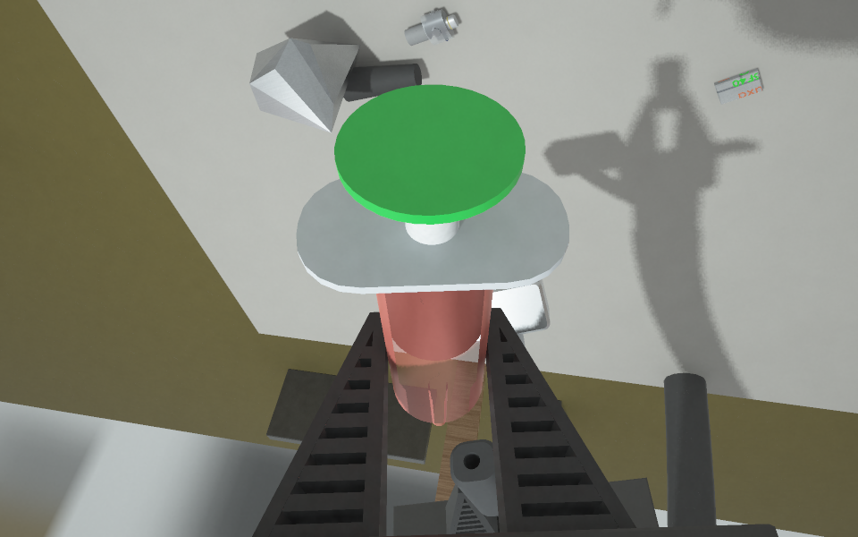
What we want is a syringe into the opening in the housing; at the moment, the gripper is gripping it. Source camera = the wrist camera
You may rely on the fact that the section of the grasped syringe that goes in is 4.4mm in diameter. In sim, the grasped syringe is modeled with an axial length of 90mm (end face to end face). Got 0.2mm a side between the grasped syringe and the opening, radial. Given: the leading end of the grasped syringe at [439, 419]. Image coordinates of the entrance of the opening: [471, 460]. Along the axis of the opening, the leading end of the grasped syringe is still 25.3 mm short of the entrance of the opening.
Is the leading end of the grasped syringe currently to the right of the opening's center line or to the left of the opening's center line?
Left

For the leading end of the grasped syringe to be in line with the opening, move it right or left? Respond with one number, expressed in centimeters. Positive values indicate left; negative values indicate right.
-0.2

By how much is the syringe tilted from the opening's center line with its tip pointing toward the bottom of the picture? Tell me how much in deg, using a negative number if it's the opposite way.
-2

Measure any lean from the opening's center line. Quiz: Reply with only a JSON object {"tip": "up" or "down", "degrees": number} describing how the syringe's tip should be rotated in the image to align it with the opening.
{"tip": "down", "degrees": 2}

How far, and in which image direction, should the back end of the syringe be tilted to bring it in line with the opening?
16° to the left

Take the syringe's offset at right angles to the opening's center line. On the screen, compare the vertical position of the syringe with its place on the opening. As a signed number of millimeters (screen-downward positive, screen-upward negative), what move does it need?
+2 mm

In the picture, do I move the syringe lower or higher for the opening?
Move it lower in the picture.
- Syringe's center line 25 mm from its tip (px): [437, 375]
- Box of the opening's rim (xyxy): [463, 452, 479, 469]
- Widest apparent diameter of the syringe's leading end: 14 px
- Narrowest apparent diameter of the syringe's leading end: 13 px
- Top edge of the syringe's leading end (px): [439, 412]
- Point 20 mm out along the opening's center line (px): [452, 434]
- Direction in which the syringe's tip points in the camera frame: [0.02, 0.58, 0.81]
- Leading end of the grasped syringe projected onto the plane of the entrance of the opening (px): [464, 453]
